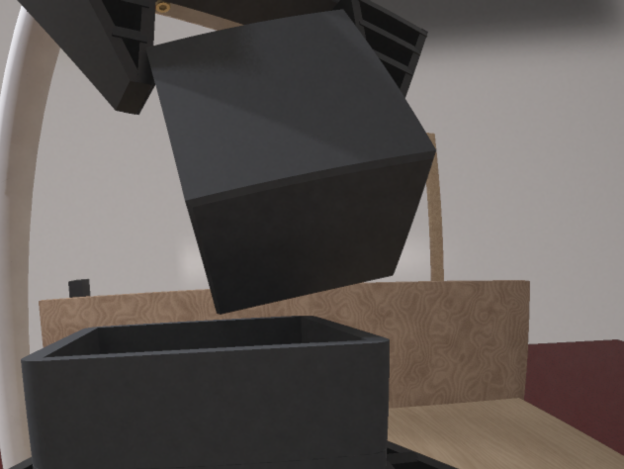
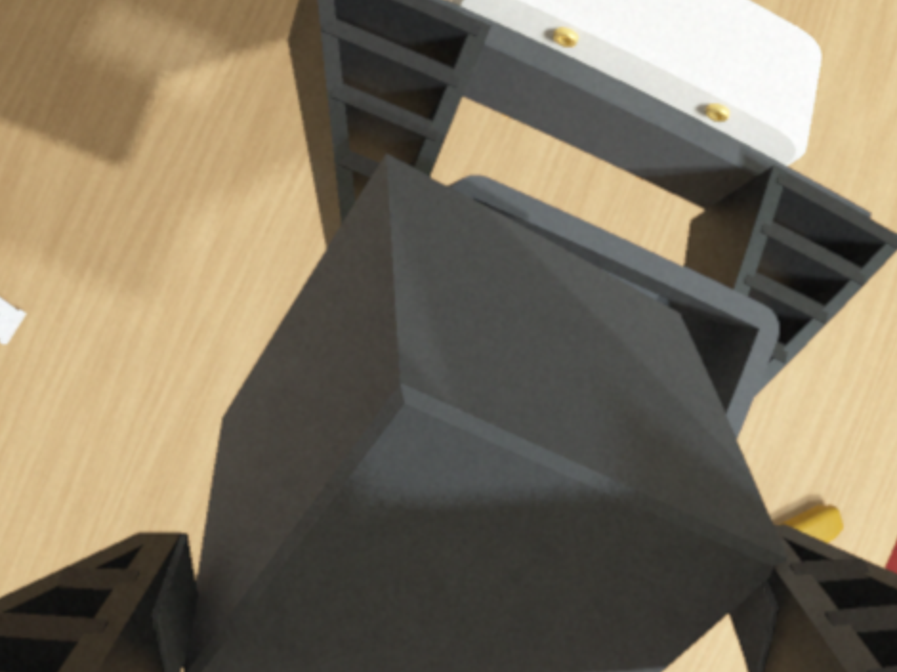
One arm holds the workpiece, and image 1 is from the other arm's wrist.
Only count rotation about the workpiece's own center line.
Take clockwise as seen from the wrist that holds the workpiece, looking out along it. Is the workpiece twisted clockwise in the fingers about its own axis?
Yes
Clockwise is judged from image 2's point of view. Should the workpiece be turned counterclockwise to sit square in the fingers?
Yes
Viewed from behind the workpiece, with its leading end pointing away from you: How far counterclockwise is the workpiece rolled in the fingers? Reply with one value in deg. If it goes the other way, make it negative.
-33
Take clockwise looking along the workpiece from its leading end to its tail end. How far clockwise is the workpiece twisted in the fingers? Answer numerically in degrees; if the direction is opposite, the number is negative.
-33
